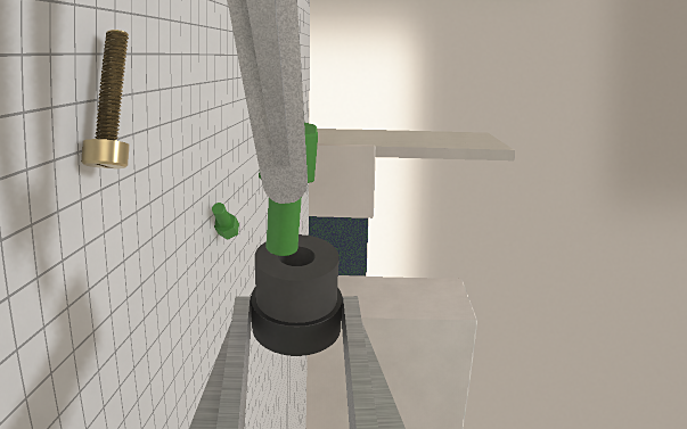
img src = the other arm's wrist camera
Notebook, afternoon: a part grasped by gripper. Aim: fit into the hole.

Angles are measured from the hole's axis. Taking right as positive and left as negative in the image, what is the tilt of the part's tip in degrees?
-4°

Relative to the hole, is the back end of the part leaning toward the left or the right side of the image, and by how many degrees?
Toward the right side, 4 degrees

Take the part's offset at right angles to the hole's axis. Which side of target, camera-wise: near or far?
Near.

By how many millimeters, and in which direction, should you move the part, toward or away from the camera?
9 mm away from the camera
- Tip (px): (281, 249)
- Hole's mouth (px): (296, 256)
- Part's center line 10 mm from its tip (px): (284, 211)
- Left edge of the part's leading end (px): (267, 248)
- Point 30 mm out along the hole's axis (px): (296, 150)

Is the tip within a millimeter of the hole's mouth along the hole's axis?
No
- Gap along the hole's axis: 8 mm
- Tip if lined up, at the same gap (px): (296, 230)
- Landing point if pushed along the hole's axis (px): (282, 276)
